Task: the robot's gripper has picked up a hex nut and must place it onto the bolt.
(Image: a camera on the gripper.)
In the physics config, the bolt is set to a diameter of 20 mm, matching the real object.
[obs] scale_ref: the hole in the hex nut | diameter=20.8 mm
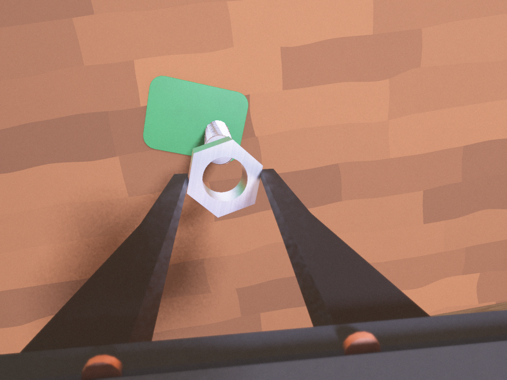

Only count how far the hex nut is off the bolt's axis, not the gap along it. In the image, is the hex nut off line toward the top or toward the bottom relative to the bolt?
Toward the bottom

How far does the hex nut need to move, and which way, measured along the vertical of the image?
1.9 mm toward the top

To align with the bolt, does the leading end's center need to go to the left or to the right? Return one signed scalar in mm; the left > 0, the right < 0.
-0.3

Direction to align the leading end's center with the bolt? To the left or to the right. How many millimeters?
0.3 mm right

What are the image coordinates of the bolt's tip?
[219, 150]

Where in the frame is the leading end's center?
[221, 172]

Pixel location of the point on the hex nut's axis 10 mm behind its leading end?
[223, 176]

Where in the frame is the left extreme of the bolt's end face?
[205, 150]

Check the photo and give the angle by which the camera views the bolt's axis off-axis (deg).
11

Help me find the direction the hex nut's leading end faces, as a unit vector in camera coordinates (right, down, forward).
[-0.18, -0.24, 0.96]

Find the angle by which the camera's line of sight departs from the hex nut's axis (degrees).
12

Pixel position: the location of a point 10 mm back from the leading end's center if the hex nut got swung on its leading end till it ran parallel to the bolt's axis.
[222, 177]

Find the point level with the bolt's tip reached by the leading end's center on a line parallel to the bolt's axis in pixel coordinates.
[219, 153]

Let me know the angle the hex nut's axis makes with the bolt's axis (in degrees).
5

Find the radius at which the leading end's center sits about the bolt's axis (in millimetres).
1.9
